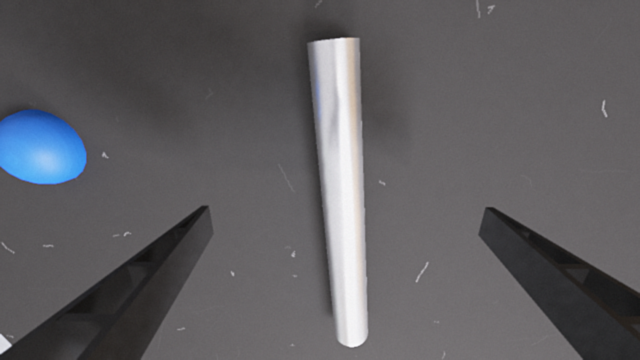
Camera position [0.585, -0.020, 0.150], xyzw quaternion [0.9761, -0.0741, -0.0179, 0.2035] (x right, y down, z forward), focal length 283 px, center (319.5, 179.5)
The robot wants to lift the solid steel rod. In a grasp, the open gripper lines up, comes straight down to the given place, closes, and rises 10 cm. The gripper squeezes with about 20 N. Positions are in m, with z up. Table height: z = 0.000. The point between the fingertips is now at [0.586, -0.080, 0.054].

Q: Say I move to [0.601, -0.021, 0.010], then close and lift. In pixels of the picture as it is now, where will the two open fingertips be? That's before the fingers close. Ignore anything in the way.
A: [238, 52] and [473, 53]

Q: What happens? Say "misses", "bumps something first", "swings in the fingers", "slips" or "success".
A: swings in the fingers

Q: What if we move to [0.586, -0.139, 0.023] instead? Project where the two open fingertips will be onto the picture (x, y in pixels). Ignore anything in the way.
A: [262, 278] and [445, 279]

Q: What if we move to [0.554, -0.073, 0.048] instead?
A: [137, 208] and [393, 209]
